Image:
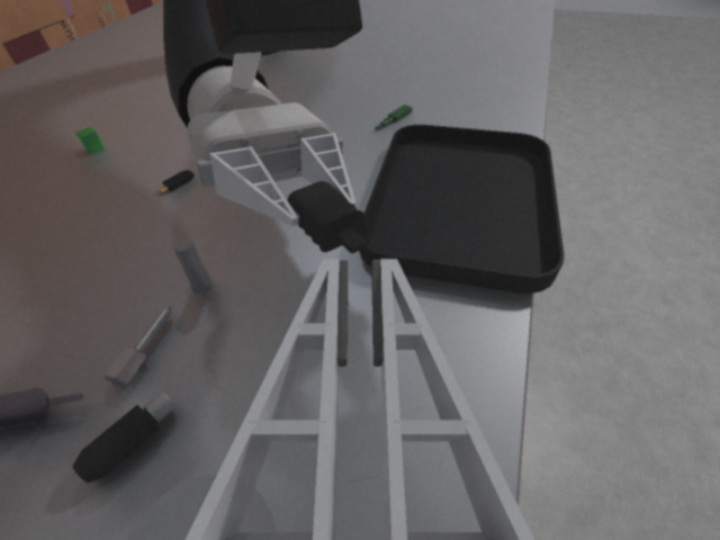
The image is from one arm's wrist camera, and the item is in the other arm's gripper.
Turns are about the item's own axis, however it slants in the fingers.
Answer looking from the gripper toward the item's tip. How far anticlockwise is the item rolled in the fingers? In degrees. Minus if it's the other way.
-7
